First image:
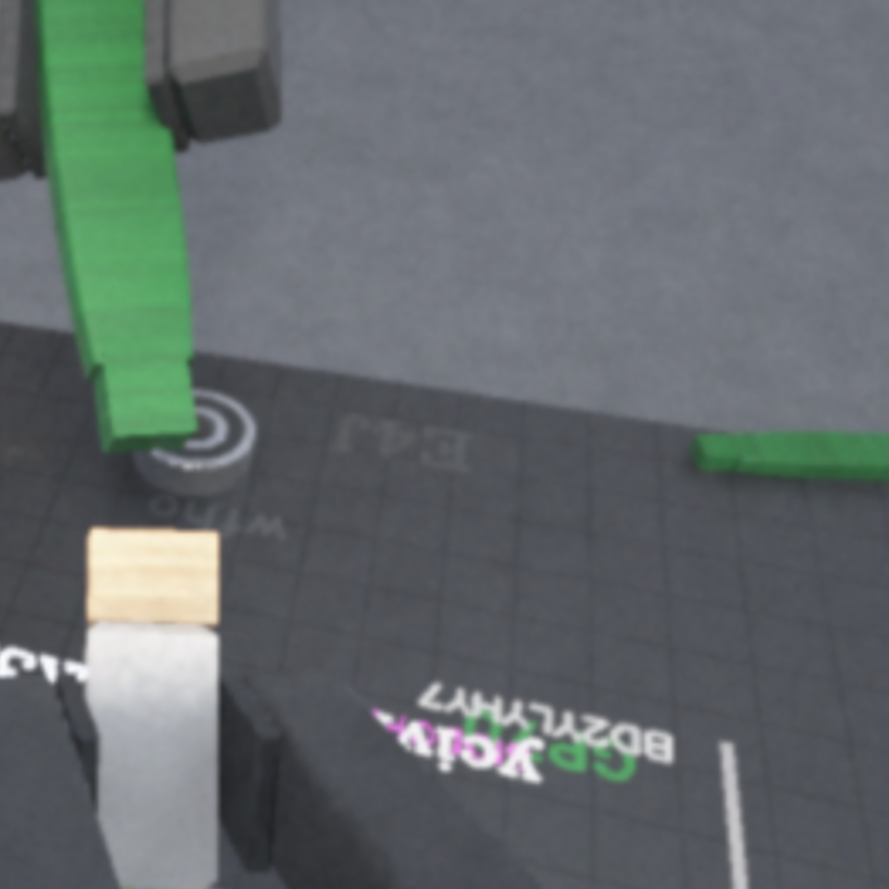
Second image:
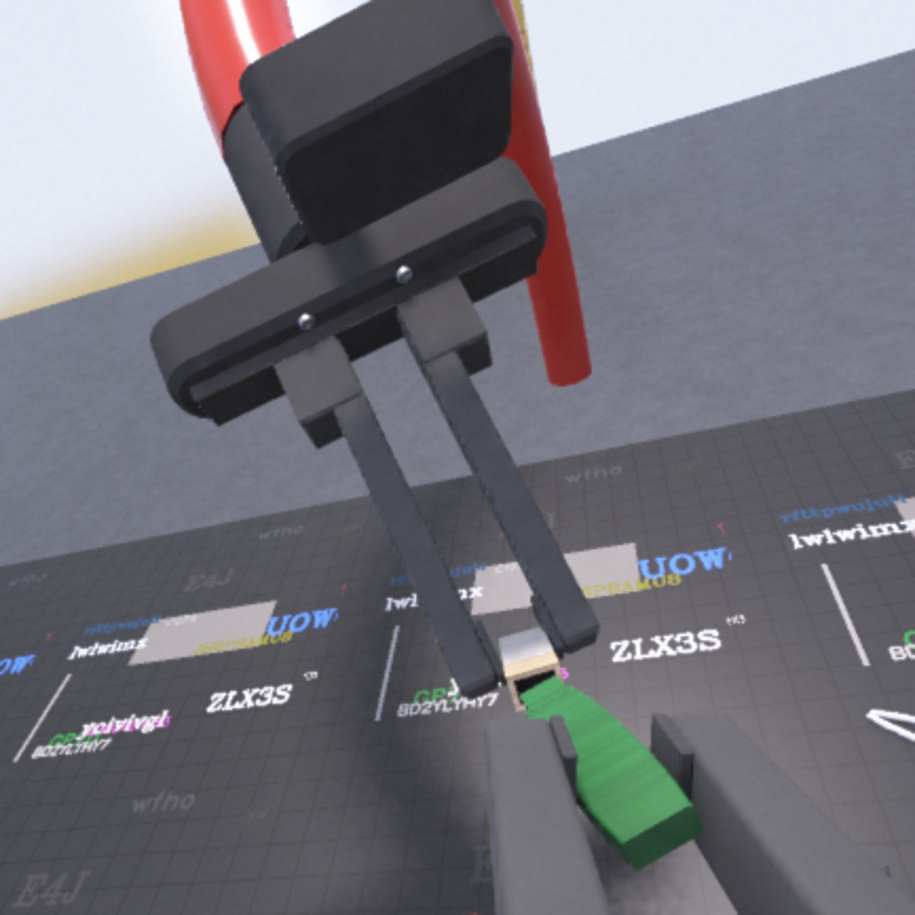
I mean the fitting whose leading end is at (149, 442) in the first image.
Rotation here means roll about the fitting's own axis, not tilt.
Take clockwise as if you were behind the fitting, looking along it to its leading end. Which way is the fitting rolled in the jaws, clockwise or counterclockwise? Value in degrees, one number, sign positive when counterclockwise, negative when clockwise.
27
